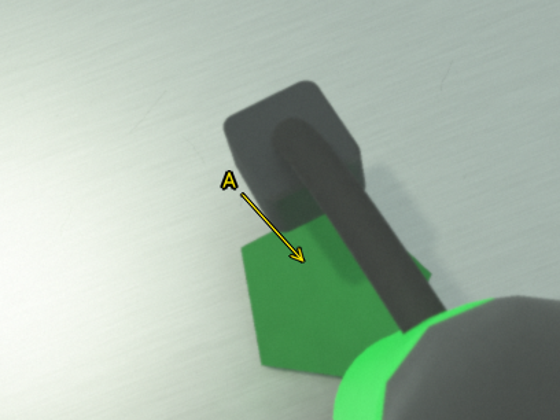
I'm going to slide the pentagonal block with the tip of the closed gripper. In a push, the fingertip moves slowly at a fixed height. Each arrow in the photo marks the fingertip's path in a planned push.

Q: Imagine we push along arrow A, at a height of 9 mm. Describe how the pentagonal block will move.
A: It slides along with almost no turn.
